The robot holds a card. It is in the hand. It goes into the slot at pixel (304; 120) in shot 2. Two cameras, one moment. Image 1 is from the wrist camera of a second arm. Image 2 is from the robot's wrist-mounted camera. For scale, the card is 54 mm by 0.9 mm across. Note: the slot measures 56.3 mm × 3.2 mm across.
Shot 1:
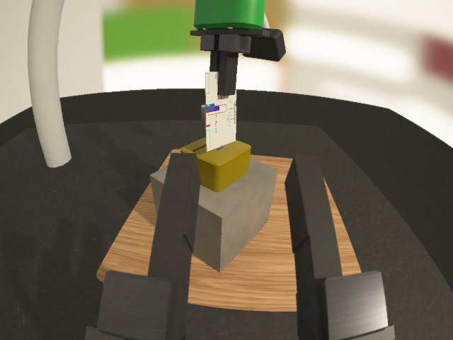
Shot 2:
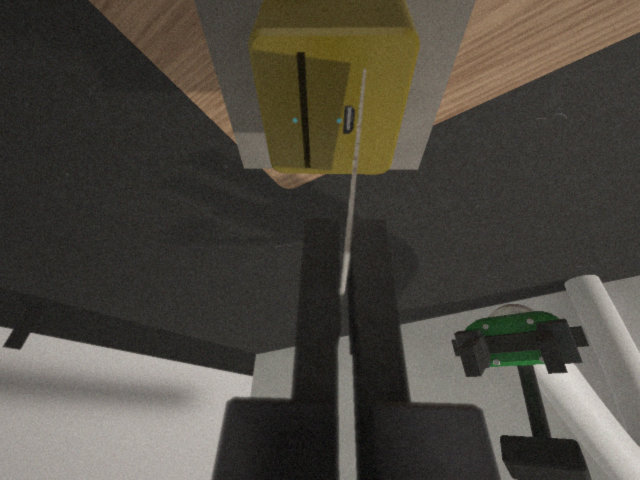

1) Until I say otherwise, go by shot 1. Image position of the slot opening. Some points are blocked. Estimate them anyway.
(208, 143)
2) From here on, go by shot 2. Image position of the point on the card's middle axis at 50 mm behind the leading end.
(349, 215)
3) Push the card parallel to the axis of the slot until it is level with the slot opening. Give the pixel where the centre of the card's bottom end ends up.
(357, 126)
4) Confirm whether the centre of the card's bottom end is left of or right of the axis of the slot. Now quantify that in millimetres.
right, 24 mm
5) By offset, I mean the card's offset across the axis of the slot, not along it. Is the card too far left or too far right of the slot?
right
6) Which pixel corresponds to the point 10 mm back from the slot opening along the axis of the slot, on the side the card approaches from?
(303, 134)
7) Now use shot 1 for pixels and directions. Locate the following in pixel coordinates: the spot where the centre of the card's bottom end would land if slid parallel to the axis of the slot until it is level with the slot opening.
(221, 150)
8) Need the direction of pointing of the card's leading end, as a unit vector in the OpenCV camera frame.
[0.00, 0.91, 0.41]
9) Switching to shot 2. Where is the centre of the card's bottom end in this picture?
(357, 134)
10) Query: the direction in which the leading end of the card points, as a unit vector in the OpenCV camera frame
[0.13, -0.77, 0.62]
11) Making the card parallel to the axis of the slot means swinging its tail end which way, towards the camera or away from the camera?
away
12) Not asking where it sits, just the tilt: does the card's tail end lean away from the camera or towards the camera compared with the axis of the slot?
towards
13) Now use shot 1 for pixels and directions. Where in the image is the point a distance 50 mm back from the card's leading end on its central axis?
(222, 103)
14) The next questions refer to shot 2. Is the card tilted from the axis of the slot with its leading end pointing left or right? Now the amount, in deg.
right, 6°
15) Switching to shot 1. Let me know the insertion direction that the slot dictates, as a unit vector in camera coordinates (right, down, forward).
[-0.04, 0.85, 0.52]
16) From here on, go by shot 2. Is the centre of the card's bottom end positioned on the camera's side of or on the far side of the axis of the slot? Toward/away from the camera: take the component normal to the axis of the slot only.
far side
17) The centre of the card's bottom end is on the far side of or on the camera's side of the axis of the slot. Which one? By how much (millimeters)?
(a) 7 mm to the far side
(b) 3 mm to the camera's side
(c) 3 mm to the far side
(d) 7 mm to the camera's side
c
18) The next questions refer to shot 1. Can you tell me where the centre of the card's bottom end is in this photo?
(222, 145)
